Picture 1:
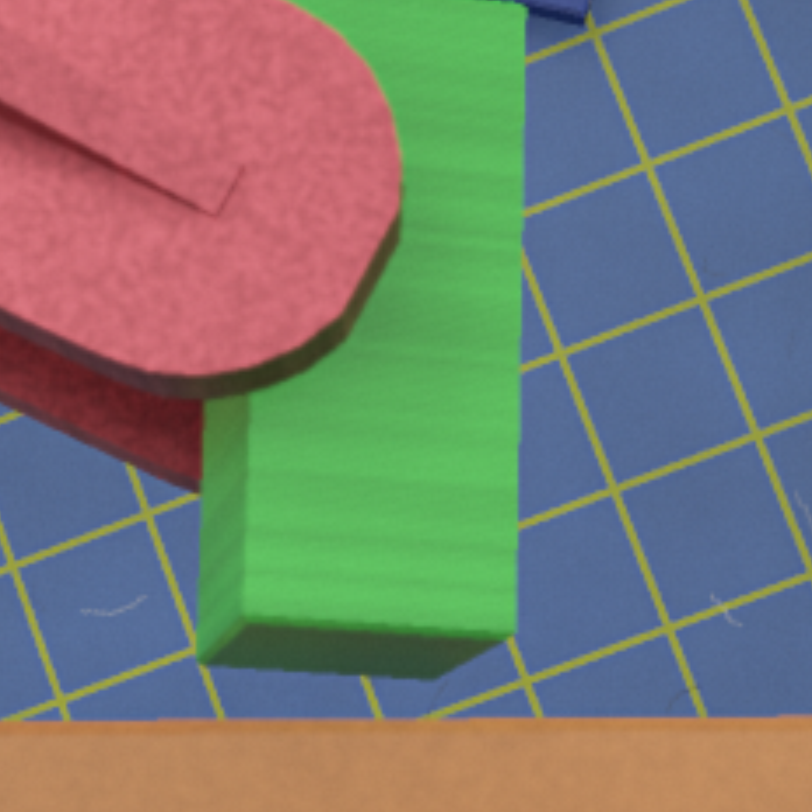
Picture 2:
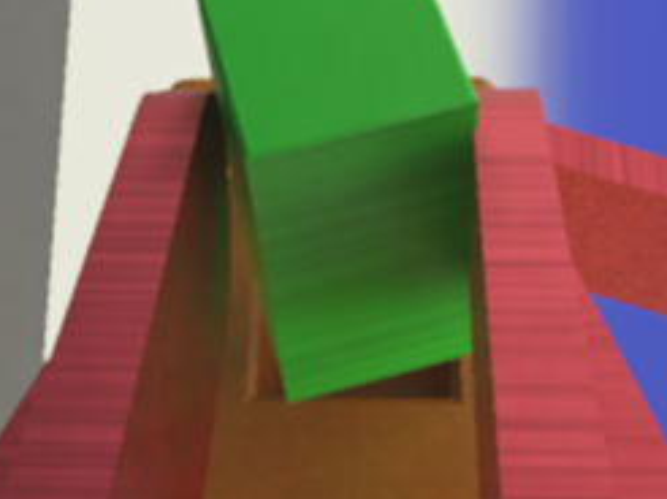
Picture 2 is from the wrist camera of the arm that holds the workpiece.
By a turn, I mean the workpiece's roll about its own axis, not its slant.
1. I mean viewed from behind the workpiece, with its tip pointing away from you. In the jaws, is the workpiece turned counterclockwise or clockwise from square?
Counterclockwise
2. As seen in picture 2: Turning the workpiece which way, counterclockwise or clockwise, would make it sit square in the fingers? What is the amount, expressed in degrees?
17° clockwise
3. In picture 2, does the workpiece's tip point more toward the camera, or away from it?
Away
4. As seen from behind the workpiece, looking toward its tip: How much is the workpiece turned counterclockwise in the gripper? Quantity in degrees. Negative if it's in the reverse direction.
17
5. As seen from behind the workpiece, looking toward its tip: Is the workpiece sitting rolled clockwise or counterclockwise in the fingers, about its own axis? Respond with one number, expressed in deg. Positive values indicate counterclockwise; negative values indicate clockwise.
17
